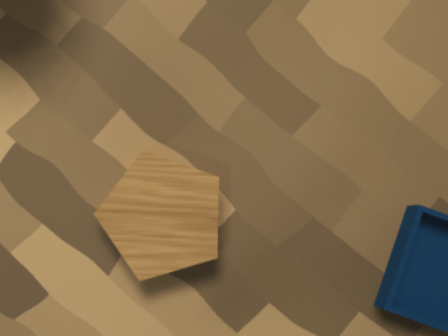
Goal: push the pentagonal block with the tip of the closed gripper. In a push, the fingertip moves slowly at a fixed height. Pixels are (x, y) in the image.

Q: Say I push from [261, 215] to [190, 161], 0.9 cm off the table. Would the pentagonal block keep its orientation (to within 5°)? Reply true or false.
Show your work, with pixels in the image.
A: In the image, it goes mostly left.
The center of mass is at [161, 216].
The push's line passes above the center of mass.
Pushing left, above the center of mass, turns it counterclockwise.
Answer: false
